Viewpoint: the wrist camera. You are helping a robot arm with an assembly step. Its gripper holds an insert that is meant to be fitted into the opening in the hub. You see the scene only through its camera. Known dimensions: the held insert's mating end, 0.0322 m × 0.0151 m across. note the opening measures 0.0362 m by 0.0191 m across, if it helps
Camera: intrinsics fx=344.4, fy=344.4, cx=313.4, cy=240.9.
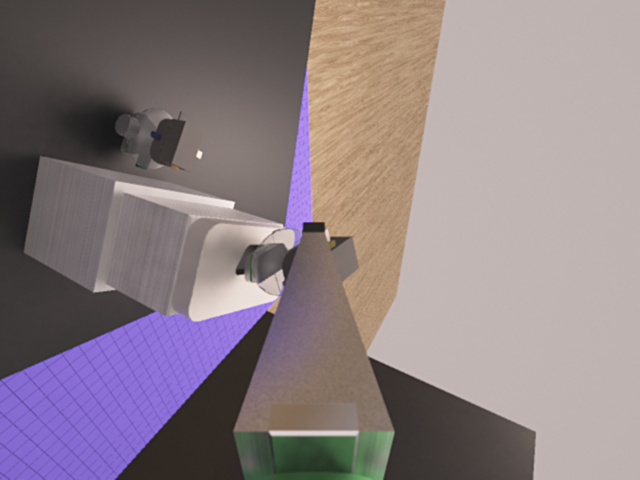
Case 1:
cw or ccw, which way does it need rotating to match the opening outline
cw

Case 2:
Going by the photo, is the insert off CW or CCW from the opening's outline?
It's off 24.4° CCW.

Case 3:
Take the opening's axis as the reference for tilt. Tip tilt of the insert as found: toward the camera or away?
As found, the tip is tilted 17.7° away from the camera.

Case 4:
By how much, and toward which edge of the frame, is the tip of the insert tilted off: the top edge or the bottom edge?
11.7° toward the bottom edge

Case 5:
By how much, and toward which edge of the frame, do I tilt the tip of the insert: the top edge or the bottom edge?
11.7° toward the top edge
